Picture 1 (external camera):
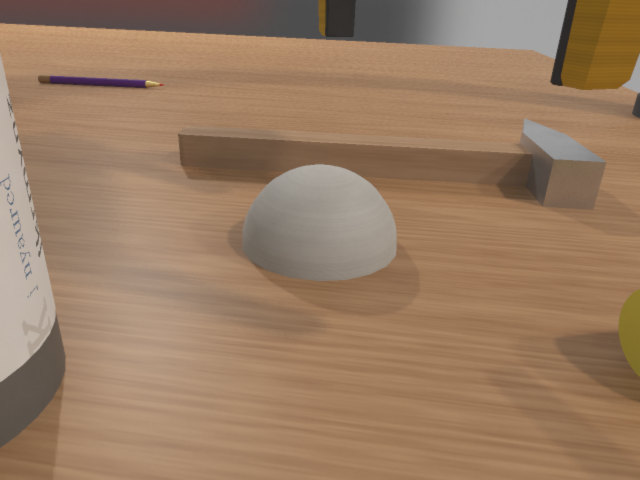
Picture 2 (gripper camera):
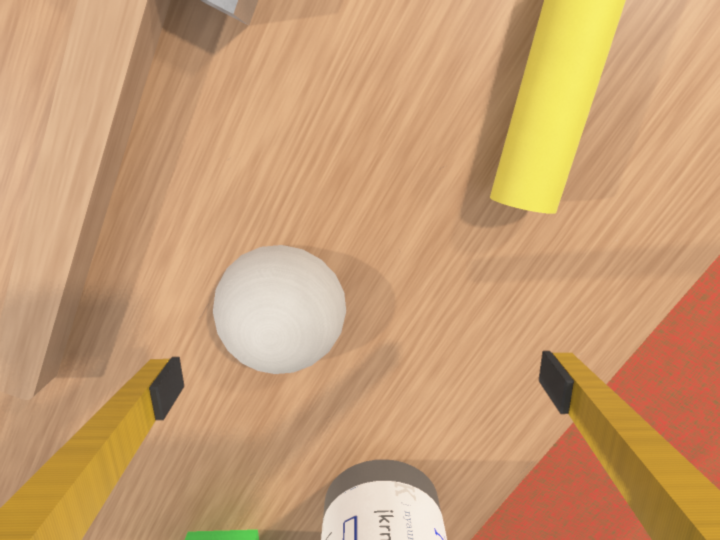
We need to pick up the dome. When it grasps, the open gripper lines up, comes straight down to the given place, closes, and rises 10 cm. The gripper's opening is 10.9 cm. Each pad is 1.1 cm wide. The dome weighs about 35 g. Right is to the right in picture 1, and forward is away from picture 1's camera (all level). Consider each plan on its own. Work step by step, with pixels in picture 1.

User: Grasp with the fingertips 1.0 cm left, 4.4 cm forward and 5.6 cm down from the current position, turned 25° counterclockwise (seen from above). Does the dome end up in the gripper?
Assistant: Open fingertips: (268, 158) and (482, 228)
Their height above the table: 1.8 cm
Way in: clear.
The fingers overlap it by 0.8 cm from their tips.
They meet a corner or a slope.
That's too steep for friction to hold.
Answer: No

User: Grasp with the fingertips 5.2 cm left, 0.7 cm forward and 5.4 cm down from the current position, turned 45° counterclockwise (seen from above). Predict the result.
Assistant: Open fingertips: (116, 188) and (402, 247)
Their height above the table: 2.0 cm
Way in: clear.
Between the pads: nothing. They close 0.3 cm to the side of it.
Answer: The fingers miss it, and close on air.
